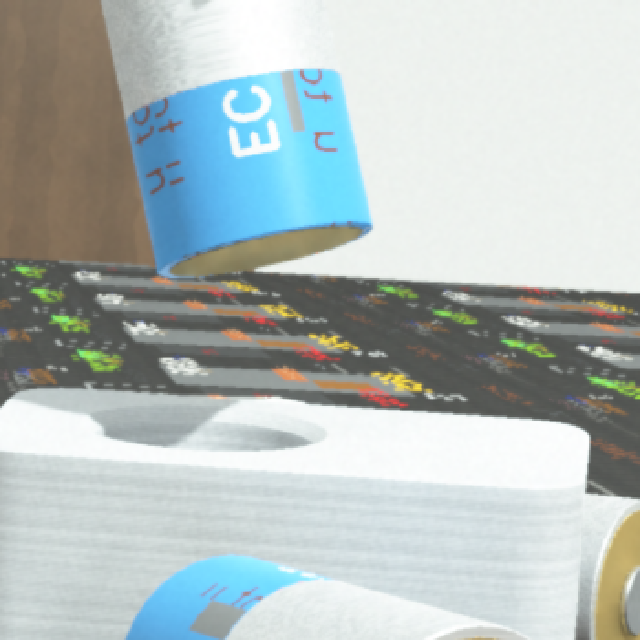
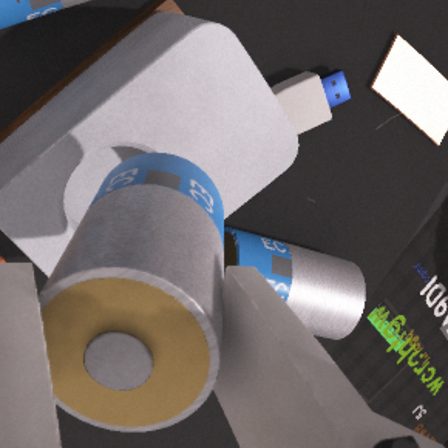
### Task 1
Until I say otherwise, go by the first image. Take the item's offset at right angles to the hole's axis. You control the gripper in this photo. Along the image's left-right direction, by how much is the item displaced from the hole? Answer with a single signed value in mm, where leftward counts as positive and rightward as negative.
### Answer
-8 mm
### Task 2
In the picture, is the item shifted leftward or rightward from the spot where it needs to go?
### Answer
It's shifted rightward.
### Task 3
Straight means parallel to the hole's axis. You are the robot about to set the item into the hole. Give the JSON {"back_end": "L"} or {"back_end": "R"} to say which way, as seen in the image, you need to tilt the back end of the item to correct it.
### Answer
{"back_end": "R"}
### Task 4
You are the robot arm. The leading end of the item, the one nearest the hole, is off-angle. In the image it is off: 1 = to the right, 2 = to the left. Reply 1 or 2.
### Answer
1
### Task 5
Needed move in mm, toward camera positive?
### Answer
2 mm
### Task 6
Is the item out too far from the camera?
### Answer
Yes
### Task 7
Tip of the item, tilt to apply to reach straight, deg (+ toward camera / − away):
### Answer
-16.3°
